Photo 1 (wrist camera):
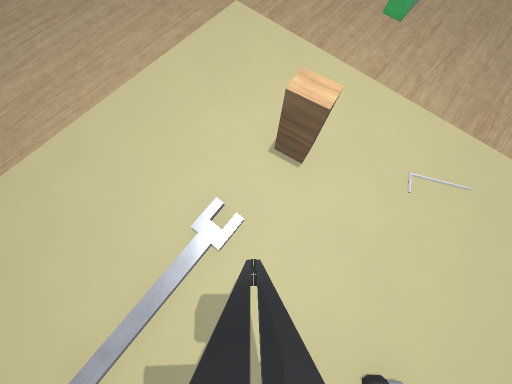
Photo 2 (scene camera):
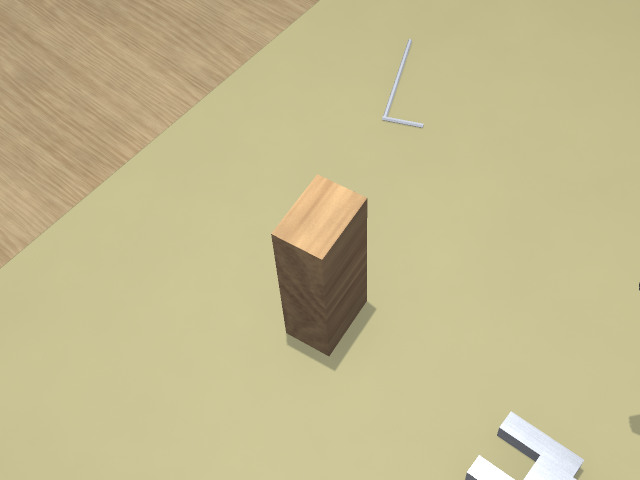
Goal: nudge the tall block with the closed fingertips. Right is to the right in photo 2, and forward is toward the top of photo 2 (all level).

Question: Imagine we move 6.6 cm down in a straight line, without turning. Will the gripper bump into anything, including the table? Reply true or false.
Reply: false
